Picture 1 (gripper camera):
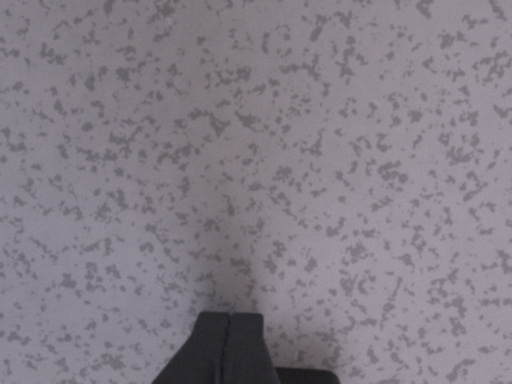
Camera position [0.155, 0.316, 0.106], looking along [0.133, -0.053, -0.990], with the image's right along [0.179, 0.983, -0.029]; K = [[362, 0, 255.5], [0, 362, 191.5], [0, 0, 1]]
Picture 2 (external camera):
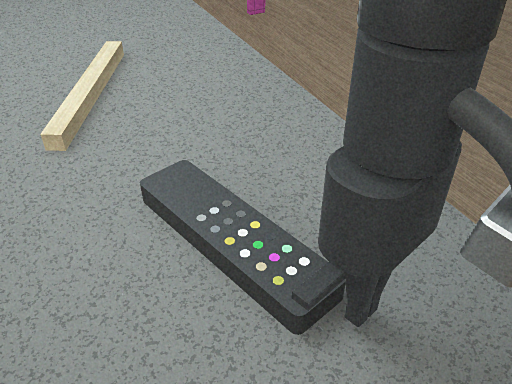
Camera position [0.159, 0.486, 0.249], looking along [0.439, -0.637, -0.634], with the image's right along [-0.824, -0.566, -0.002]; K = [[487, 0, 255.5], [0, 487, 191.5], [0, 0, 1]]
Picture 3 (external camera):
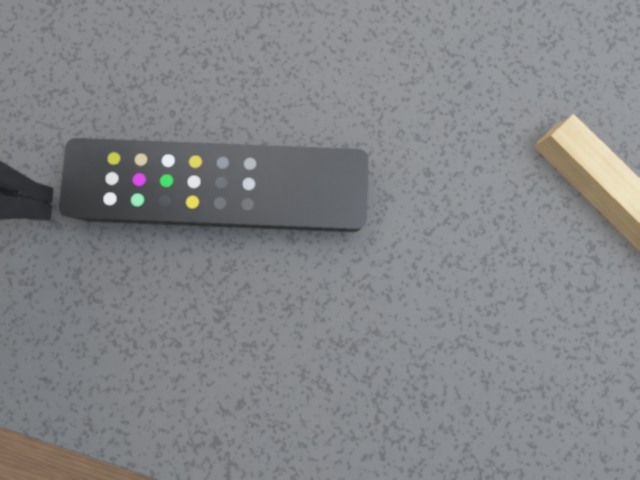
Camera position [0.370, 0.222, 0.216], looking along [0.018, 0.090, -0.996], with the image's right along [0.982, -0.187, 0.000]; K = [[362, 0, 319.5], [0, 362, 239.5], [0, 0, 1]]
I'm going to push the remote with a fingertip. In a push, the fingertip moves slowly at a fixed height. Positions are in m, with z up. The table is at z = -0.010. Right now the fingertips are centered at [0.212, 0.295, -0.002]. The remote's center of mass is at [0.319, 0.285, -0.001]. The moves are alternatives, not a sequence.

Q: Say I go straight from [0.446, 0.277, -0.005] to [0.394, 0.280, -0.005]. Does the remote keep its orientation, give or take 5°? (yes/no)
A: yes

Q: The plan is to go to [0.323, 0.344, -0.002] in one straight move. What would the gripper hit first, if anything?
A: The remote

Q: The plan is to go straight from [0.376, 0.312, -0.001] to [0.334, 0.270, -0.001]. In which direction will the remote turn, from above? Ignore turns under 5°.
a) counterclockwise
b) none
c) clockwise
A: c

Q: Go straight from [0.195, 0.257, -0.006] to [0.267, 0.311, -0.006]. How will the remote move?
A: It slides, and turns clockwise by about 20° (seen from above).

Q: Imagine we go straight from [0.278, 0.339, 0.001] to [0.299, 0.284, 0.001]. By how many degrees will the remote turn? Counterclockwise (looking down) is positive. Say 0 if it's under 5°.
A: 22

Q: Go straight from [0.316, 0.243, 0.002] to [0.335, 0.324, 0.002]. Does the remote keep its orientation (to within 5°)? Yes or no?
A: No

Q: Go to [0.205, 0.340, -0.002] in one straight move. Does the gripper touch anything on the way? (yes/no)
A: no

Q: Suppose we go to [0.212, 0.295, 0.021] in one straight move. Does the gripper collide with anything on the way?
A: No

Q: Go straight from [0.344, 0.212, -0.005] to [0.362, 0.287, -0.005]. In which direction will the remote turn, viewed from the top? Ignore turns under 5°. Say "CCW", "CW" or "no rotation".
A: CCW

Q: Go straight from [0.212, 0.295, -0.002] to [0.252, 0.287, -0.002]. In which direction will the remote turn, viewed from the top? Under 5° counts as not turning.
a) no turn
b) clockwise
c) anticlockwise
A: a

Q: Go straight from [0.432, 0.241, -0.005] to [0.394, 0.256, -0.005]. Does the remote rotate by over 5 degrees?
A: No

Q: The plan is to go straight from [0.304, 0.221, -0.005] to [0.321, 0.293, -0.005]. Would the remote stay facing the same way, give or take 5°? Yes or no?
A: Yes
